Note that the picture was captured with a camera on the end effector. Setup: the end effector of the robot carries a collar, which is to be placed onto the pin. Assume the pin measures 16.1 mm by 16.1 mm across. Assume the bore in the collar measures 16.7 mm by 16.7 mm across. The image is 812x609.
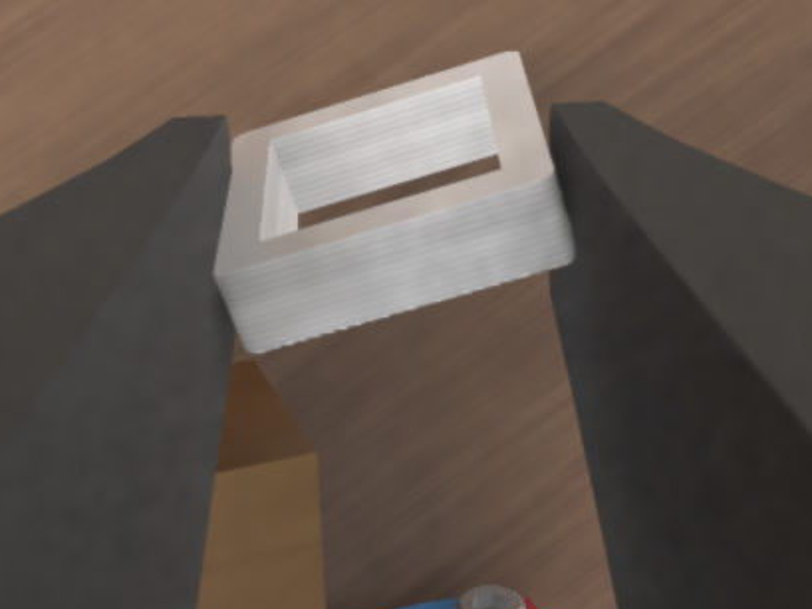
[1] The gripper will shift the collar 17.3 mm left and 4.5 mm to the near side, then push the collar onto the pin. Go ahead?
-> No. Tilt the collar's tail end 16 deg right and 5 deg to the far side, pivoting on its leading end. Turn it 20 deg counterclockwise, as seen from its tail end. Then make that move, and guide it straight on.
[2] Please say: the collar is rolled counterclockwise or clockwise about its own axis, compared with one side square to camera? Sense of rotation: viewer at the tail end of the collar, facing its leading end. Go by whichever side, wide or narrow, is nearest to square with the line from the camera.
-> clockwise
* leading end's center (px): (404, 231)
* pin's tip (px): (176, 423)
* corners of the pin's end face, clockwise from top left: (47, 397), (253, 359), (316, 452), (84, 500)
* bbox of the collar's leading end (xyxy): [245, 123, 581, 359]
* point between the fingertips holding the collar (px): (391, 200)
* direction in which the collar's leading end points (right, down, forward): [0.32, 0.85, 0.43]
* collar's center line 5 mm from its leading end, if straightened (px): (402, 166)
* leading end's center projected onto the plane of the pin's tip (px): (408, 380)
